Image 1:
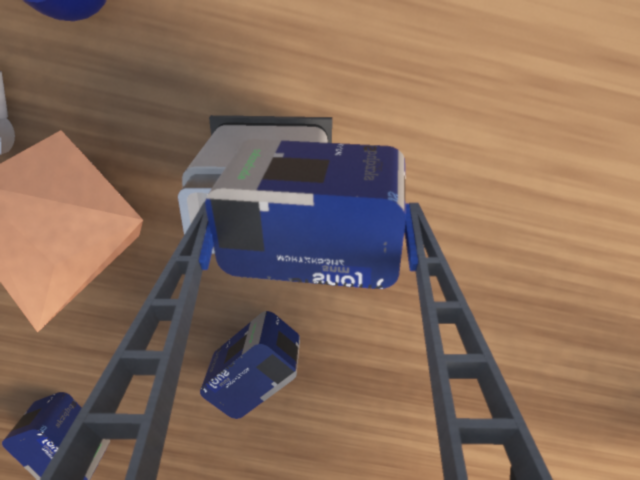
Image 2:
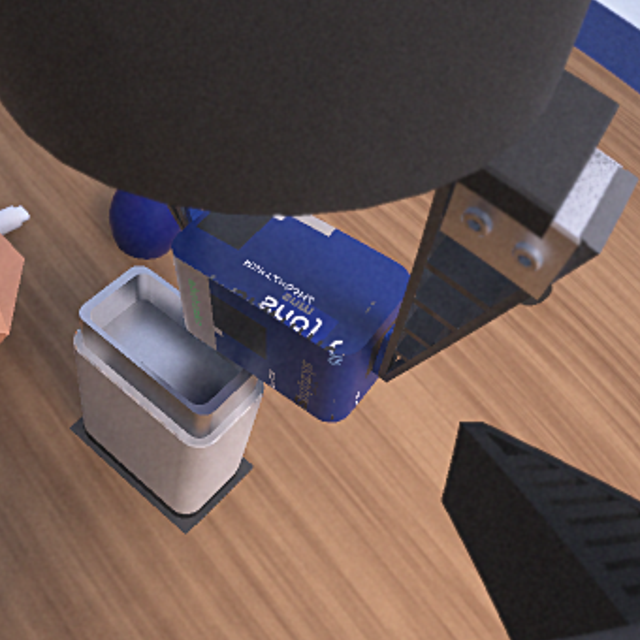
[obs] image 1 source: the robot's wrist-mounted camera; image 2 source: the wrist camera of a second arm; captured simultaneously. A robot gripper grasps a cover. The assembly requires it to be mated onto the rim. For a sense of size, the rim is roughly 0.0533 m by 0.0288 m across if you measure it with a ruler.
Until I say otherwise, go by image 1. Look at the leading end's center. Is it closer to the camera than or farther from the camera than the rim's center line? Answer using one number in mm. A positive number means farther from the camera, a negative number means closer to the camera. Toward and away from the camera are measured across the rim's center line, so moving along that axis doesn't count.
-25.5
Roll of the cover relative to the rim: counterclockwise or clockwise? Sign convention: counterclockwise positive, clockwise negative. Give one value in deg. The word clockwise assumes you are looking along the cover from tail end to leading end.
1
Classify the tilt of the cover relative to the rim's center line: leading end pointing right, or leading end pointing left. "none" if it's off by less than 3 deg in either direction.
right
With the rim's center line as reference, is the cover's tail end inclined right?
no
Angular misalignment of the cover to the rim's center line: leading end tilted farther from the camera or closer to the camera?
closer
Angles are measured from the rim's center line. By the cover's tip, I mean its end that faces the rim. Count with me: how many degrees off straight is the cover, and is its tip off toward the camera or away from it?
8 degrees, toward the camera.
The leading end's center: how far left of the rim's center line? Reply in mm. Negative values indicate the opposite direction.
-22.7
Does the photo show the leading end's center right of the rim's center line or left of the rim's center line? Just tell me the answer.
right
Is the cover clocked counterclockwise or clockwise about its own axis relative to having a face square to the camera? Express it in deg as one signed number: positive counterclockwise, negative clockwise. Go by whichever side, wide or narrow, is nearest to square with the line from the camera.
15
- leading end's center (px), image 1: (320, 185)
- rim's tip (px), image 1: (249, 223)
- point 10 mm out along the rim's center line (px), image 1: (245, 235)
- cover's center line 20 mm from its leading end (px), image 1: (311, 216)
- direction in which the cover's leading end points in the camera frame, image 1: [0.14, -0.59, 0.79]
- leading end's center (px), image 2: (287, 336)
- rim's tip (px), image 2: (169, 334)
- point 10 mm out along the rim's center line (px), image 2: (171, 314)
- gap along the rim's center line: 7.4 mm
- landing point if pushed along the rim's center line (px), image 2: (282, 350)
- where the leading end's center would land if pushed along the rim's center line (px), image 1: (320, 177)
